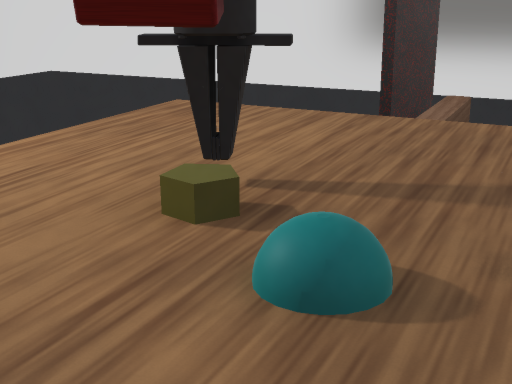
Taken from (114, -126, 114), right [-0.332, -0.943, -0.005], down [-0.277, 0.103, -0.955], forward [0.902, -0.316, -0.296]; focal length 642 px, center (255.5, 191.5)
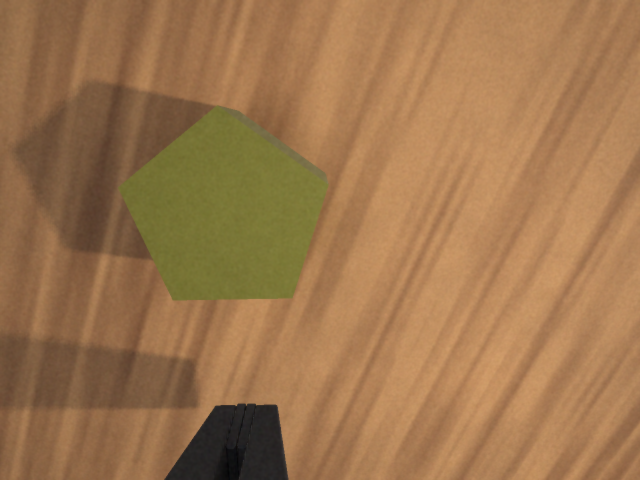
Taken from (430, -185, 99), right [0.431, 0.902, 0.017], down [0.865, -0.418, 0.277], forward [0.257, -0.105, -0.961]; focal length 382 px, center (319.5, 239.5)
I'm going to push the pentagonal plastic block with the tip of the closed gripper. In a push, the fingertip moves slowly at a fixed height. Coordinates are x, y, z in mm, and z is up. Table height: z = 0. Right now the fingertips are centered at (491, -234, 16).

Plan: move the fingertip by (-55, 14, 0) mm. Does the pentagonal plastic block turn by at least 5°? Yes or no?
Yes
